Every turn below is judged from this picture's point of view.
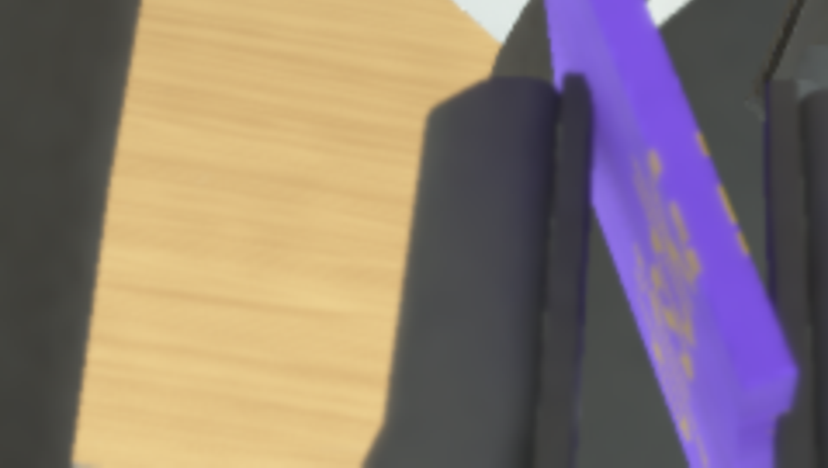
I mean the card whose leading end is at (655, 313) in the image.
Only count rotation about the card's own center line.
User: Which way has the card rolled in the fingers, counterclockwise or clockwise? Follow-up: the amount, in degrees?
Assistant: counterclockwise, 22 degrees
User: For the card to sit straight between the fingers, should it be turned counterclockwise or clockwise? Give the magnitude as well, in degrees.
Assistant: clockwise, 22 degrees
